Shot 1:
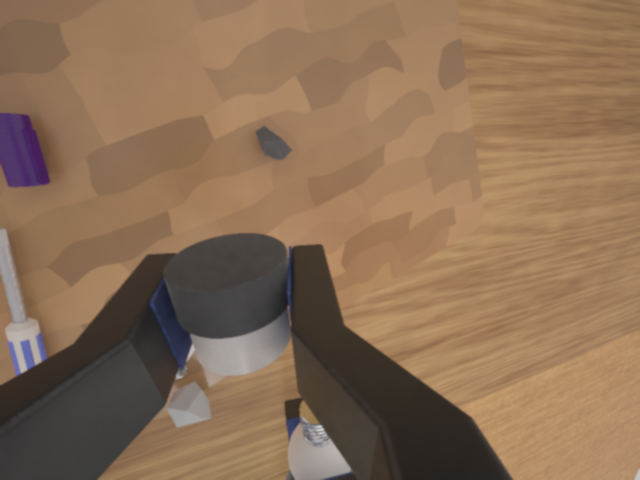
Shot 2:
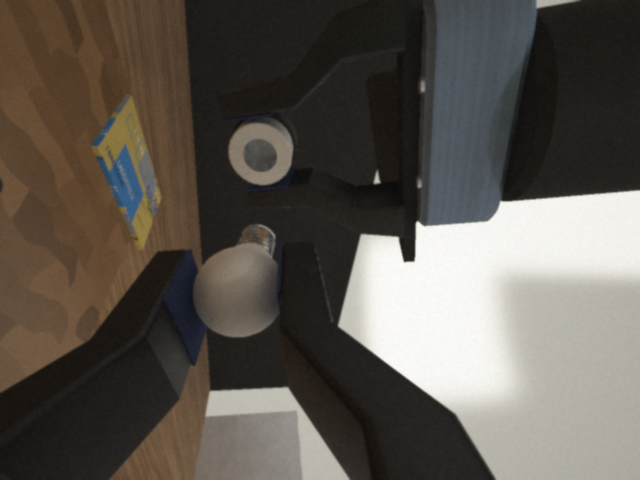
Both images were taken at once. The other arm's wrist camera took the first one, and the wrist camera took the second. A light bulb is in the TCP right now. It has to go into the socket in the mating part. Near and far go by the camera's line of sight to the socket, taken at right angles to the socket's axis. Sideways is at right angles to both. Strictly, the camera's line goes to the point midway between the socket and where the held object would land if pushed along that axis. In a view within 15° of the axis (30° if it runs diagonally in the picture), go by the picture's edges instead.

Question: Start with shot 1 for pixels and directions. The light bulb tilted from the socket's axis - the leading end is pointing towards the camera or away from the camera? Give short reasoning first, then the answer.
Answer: Leading end at x=317, y=407
30 mm back along its center line: x=320, y=456
If it were straight, that would be at x=321, y=460
The difference has a component of 3.8 px away from the camera
At about 2.86 px/mm, that's 3.8 / 2.86 = 1.3 mm
Its rear end leans asin(1.3 / 30) = 2° that way, so its leading end points towards the camera
Final answer: towards
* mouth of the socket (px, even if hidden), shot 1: x=245, y=338
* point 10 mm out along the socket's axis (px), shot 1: x=250, y=364
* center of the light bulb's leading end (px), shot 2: x=258, y=238
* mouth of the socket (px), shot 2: x=260, y=155
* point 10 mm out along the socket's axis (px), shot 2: x=256, y=164
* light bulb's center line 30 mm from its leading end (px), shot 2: x=237, y=300
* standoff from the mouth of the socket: 33.2 mm
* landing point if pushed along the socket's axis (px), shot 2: x=268, y=197
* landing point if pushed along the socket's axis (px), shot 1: x=311, y=330
